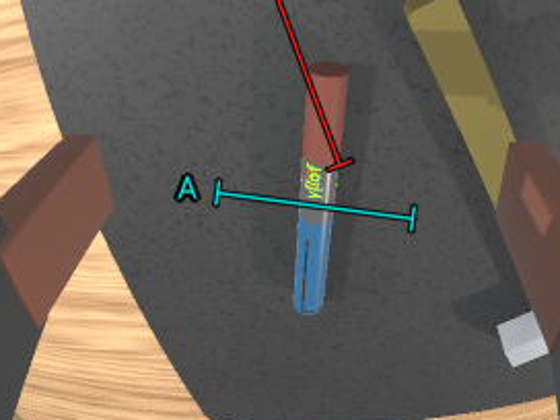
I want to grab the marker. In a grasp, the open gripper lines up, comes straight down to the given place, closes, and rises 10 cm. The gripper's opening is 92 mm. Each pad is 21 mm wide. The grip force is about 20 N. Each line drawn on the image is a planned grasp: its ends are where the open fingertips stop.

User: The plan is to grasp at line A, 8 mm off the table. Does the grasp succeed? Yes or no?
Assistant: Yes
